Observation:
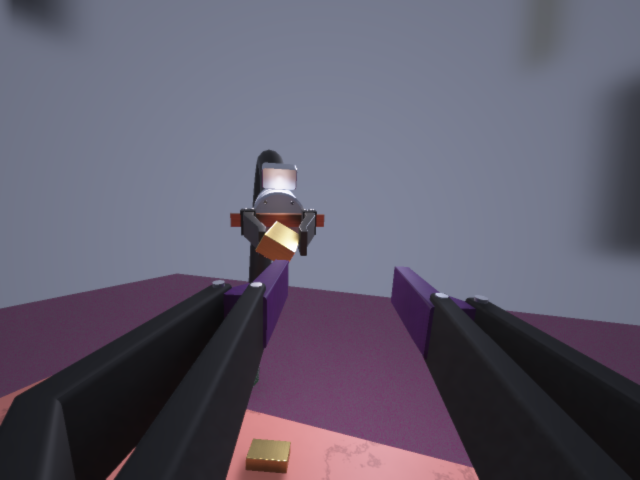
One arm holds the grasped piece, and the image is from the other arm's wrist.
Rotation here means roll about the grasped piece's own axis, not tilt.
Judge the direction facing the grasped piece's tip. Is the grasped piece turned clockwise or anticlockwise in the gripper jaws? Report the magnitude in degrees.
29.3° clockwise
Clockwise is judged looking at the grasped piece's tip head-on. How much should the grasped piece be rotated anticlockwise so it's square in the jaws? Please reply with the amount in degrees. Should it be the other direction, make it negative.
29.3
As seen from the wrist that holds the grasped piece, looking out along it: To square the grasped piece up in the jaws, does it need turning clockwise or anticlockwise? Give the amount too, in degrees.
29.3° clockwise
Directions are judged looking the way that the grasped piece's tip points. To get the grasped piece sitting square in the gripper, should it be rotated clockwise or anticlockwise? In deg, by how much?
29.3° clockwise
